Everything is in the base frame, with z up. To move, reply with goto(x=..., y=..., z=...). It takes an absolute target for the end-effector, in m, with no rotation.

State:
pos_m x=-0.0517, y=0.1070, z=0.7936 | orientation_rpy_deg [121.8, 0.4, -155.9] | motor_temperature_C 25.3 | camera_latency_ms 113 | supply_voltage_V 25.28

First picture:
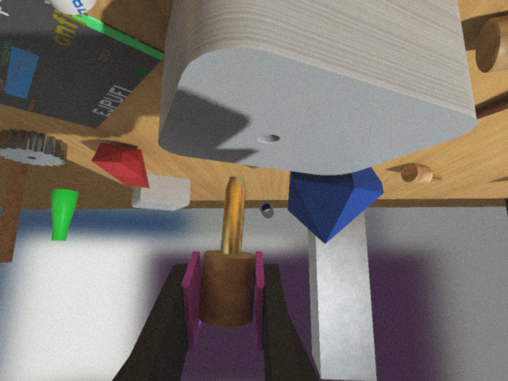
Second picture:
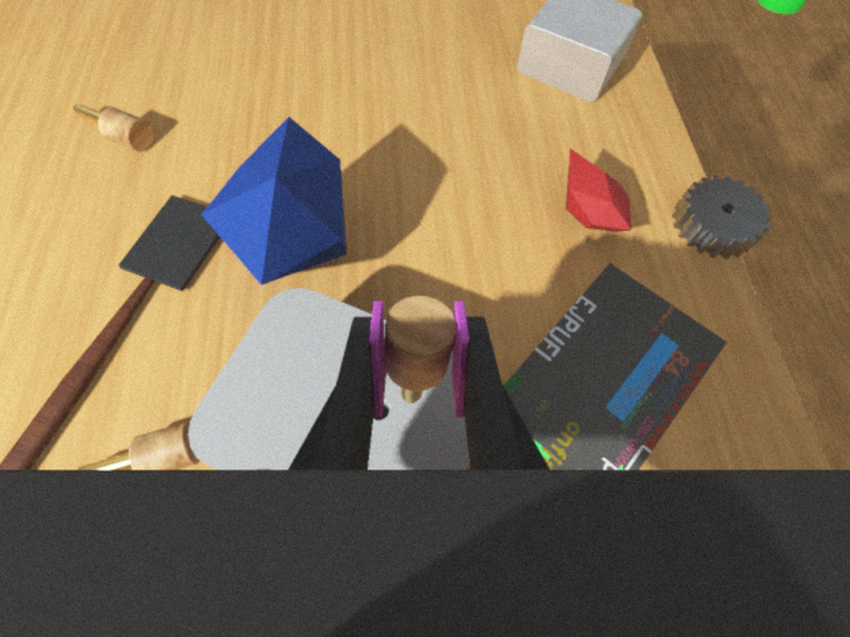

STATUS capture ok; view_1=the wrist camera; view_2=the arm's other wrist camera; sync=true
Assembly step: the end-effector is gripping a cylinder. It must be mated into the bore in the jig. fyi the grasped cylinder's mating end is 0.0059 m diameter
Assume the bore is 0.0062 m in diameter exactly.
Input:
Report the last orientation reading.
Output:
[121.8, 0.4, -155.9]
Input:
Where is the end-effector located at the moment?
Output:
x=-0.0517, y=0.1070, z=0.7936
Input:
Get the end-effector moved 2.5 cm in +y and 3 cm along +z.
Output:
goto(x=-0.0517, y=0.1320, z=0.8236)
